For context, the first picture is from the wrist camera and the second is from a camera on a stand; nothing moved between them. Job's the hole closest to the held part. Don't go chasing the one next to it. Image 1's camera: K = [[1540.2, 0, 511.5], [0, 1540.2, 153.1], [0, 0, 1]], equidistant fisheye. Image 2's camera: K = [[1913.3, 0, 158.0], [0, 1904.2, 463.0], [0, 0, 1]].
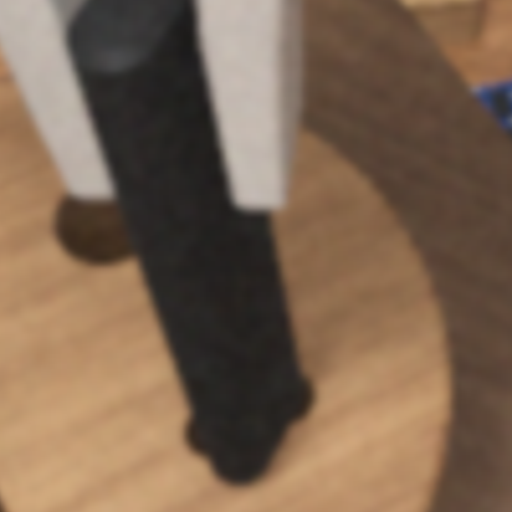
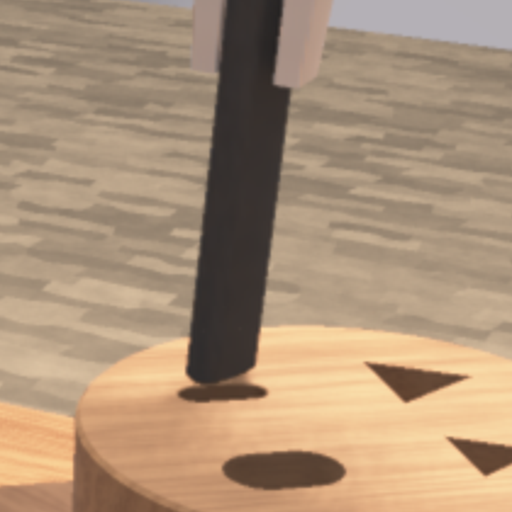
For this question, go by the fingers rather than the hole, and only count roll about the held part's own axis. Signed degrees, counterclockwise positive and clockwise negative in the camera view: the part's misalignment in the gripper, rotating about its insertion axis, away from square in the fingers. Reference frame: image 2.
-19.1°
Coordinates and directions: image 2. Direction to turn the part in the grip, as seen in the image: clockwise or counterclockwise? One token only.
counterclockwise
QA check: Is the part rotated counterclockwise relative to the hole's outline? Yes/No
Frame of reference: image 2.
Yes
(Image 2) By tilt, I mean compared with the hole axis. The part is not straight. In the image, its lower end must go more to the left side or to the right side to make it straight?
right
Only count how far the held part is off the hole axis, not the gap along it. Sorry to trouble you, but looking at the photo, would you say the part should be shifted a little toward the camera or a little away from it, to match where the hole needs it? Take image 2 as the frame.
toward
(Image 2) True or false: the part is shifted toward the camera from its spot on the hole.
False
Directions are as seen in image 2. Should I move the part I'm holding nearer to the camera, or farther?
I should move it nearer.
